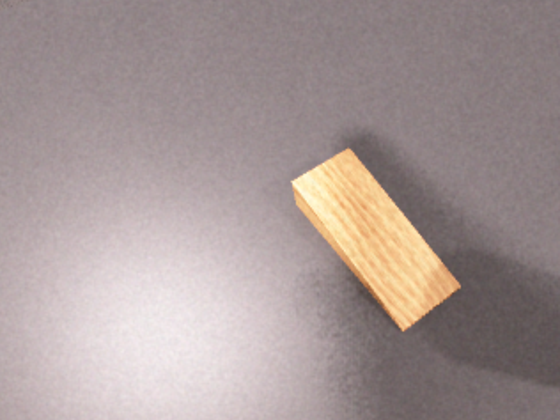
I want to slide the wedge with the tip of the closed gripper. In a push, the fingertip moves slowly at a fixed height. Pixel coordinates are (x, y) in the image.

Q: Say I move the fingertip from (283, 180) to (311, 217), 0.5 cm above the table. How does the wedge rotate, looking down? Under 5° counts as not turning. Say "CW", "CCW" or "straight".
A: CCW
